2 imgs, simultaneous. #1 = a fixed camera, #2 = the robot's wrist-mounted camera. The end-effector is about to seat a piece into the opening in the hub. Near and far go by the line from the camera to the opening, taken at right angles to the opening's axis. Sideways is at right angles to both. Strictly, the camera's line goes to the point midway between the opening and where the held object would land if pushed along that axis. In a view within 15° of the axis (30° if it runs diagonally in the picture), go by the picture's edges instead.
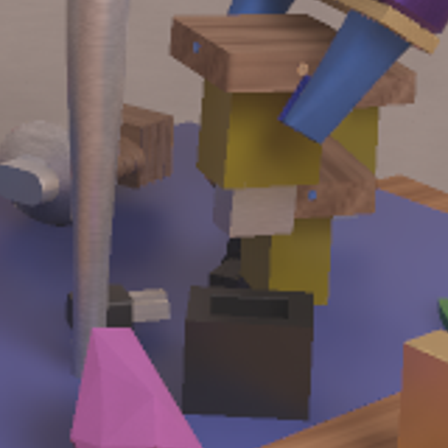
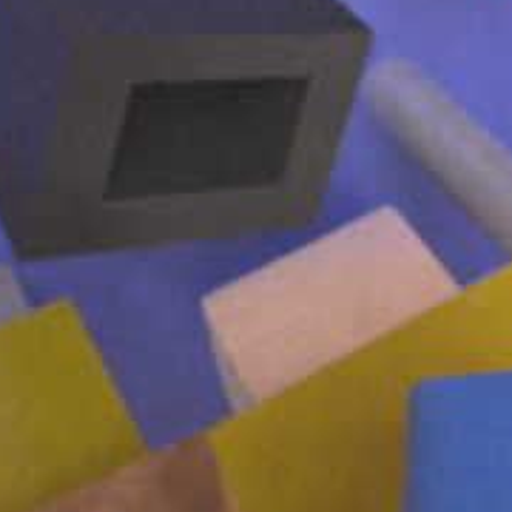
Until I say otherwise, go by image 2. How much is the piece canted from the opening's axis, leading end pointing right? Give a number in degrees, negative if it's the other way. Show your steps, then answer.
Leading end at (305, 292)
20 mm back along its center line: (391, 422)
If it were straight, that would be at (399, 417)
The difference has a component of 9.5 px left
At about 10.25 px/mm, that's 9.5 / 10.25 = 0.9 mm
Its tail end leans asin(0.9 / 20) = 3° that way, so its leading end points right
So: +3
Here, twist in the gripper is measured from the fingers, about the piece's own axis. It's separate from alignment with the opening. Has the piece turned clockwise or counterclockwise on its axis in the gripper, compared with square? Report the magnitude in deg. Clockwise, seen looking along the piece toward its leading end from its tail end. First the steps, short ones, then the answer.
Across its leading end, its midline runs from (214, 339) to (390, 247)
Square in the fingers, that would run from (215, 341) to (390, 246)
So it's rolled about 1° clockwise
So: Clockwise, 1°
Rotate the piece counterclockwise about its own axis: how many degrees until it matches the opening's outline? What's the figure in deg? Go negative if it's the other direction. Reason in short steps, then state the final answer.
Across its leading end, its midline runs from (214, 339) to (390, 247)
Matched to the opening, that would run from (216, 304) to (386, 281)
So it's rolled about 26° counterclockwise
So: -26
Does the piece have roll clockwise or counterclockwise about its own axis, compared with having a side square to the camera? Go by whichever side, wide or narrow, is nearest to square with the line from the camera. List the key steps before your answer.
Across its leading end, its midline runs from (214, 339) to (390, 247)
Square to the camera, that would run from (222, 355) to (385, 232)
So it's rolled about 15° clockwise
So: Clockwise
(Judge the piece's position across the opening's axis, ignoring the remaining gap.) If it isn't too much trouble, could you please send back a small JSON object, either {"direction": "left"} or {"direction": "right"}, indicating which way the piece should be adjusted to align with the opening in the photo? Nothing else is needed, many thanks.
{"direction": "right"}
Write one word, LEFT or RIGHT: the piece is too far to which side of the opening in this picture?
LEFT
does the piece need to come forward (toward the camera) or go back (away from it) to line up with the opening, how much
forward, 2.4 mm
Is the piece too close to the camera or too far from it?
Too far
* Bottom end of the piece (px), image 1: (252, 228)
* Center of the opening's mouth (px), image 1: (248, 306)
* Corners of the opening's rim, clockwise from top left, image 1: (211, 295), (287, 298), (286, 318), (209, 314)
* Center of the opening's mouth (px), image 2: (212, 139)
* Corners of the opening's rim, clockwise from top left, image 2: (134, 85), (314, 78), (281, 186), (103, 204)
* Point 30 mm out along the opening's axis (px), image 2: (326, 285)
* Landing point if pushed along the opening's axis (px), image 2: (206, 160)
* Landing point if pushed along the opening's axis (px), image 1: (248, 302)
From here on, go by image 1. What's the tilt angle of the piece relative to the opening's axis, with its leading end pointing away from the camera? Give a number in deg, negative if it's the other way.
-1
